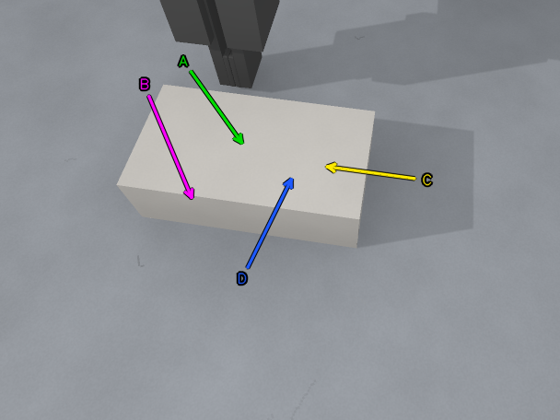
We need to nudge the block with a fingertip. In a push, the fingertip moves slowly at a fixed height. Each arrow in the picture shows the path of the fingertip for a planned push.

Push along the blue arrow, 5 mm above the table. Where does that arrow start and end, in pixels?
From [247, 267] to [291, 179]

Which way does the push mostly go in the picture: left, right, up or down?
up

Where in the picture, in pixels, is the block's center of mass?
[257, 164]

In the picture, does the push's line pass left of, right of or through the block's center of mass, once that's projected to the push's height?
Right of it

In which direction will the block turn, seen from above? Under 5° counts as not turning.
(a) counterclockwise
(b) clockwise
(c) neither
a
